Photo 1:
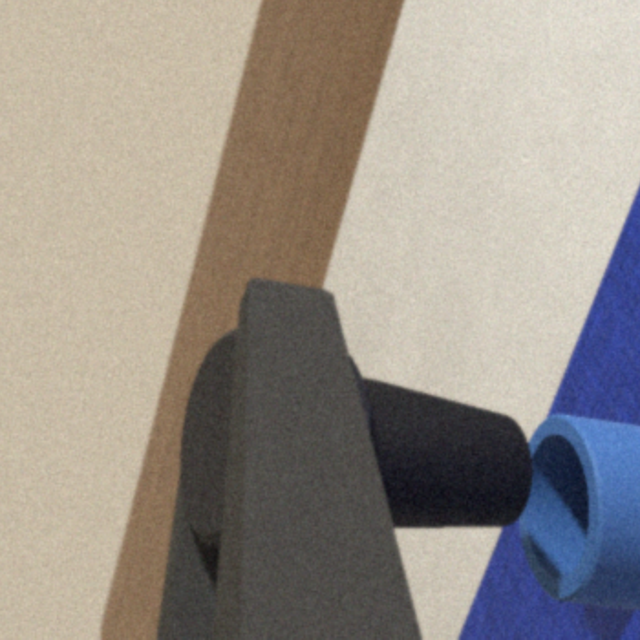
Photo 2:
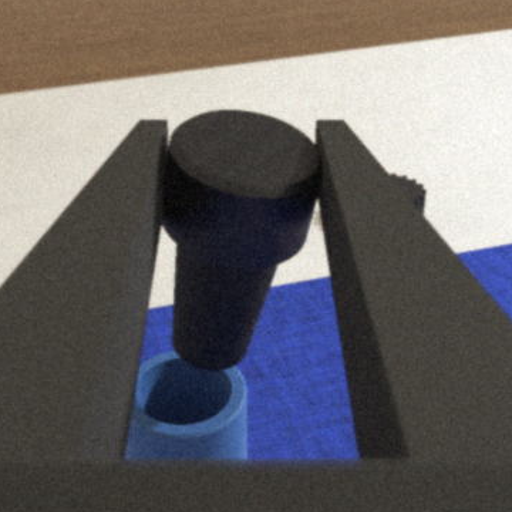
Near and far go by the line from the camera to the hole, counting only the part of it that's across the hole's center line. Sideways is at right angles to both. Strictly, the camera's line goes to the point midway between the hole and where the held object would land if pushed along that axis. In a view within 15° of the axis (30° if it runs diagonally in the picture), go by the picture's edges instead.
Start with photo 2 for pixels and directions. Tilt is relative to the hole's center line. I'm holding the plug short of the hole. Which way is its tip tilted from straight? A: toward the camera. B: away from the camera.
B

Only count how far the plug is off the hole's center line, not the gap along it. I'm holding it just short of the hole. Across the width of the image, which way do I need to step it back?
To the left.

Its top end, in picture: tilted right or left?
right

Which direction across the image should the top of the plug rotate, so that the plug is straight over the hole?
Left

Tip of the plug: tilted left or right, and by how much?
Left by 9°
